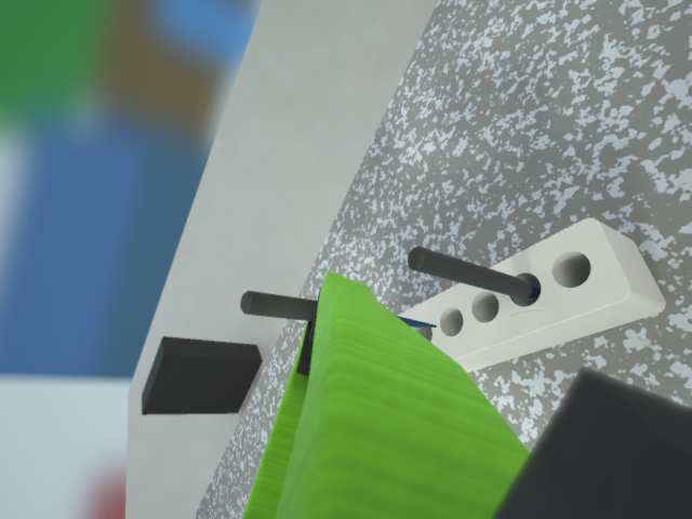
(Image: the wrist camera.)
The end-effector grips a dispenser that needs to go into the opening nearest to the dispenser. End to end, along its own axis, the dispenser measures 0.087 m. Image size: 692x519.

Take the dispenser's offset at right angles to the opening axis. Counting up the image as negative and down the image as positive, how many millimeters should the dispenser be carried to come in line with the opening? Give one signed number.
-3 mm
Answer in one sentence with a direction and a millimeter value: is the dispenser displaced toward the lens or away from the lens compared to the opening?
It is displaced 1 mm away from the lens.
